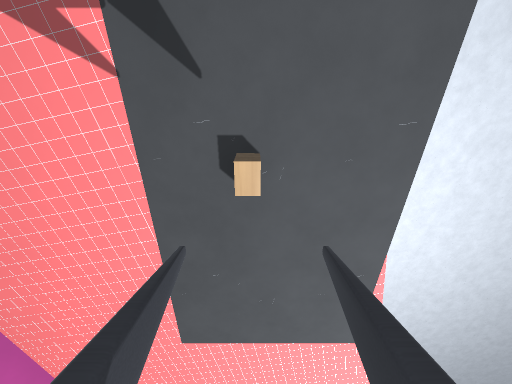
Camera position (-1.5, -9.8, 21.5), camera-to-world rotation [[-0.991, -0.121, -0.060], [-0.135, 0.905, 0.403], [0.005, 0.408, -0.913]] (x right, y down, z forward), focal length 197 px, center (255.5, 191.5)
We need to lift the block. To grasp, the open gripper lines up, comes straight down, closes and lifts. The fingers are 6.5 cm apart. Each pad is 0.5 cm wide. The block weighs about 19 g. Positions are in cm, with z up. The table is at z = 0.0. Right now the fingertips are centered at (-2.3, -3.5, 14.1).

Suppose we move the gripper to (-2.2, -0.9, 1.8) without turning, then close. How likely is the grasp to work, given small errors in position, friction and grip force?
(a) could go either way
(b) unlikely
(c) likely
a

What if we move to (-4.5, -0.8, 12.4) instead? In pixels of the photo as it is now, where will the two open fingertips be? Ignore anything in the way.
(230, 270) and (335, 270)

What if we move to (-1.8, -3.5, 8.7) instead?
(202, 198) and (292, 198)

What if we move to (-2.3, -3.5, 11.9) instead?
(198, 223) and (310, 223)

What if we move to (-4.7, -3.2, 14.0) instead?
(236, 258) and (366, 258)

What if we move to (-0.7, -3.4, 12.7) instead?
(163, 230) and (284, 231)

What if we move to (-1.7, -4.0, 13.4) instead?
(177, 232) and (308, 232)

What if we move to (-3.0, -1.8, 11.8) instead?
(208, 247) and (313, 247)
